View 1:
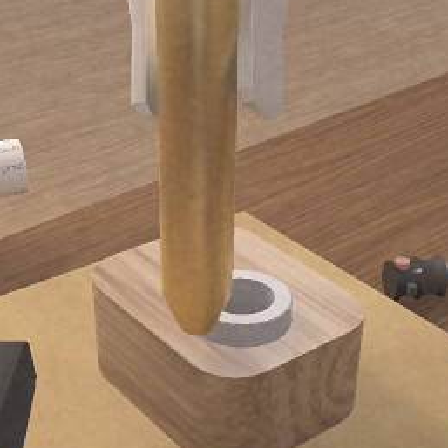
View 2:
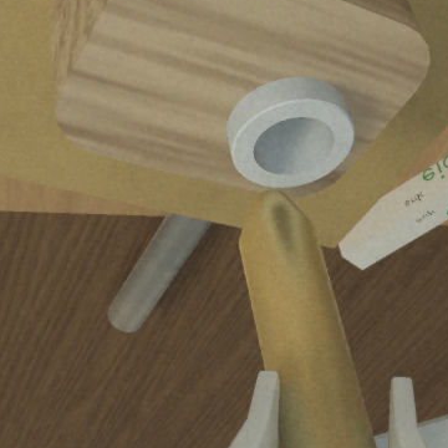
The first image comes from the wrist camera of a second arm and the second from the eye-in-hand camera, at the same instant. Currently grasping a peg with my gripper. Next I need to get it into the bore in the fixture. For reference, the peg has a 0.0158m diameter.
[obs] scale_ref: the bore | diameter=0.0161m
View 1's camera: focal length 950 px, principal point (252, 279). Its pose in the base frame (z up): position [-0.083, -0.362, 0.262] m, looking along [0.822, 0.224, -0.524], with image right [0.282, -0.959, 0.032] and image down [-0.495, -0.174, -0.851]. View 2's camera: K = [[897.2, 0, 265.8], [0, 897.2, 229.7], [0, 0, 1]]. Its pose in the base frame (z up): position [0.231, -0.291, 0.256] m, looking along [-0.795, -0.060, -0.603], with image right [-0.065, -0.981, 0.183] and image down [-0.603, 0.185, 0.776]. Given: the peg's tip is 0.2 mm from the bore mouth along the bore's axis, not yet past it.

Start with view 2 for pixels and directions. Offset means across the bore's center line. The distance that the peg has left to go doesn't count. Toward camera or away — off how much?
15 mm away from the camera.

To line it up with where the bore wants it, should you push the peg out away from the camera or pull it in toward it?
Pull in

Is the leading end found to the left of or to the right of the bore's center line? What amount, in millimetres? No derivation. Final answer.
left, 8 mm

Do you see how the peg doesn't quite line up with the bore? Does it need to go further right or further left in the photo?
It needs to go further right.
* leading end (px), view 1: (196, 325)
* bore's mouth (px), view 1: (241, 295)
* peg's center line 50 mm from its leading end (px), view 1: (197, 118)
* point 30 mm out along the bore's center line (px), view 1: (245, 182)
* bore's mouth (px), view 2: (293, 147)
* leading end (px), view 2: (268, 202)
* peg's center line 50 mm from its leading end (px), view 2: (321, 419)
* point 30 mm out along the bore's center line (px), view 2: (328, 270)
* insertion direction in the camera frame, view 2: [-0.18, -0.78, 0.60]
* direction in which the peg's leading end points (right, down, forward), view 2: [-0.18, -0.78, 0.60]
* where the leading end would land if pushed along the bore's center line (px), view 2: (268, 202)
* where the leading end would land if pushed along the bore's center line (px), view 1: (196, 325)
